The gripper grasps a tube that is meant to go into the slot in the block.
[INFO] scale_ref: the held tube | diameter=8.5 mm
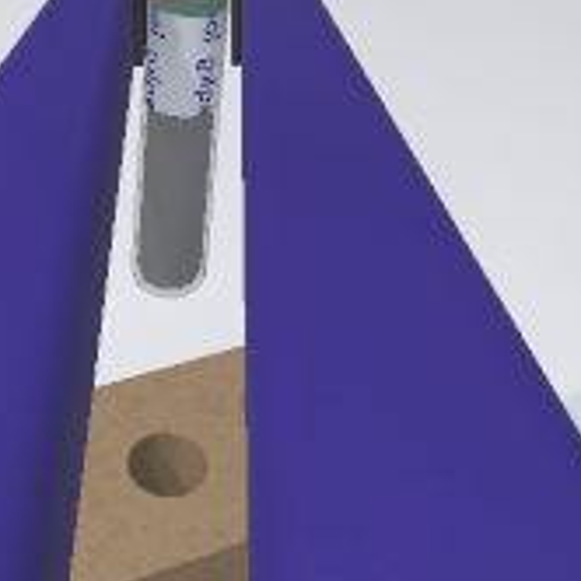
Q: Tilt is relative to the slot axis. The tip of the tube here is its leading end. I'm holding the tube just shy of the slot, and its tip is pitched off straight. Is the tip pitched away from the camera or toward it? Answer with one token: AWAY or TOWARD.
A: TOWARD
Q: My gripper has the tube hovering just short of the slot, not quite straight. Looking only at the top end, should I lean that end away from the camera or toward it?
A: Toward the camera.
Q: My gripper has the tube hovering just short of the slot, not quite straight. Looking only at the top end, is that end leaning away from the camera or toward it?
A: Away from the camera.
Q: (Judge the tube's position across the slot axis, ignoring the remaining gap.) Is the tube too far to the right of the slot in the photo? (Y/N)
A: N
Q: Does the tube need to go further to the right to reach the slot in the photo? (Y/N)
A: Y
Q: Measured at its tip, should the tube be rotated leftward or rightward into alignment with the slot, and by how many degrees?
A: Leftward, 2°
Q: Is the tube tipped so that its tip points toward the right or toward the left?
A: Its tip points toward the right.
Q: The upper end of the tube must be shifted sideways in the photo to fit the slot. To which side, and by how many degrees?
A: Right, 2°
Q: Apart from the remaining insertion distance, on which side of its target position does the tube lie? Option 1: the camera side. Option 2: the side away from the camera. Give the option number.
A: 1
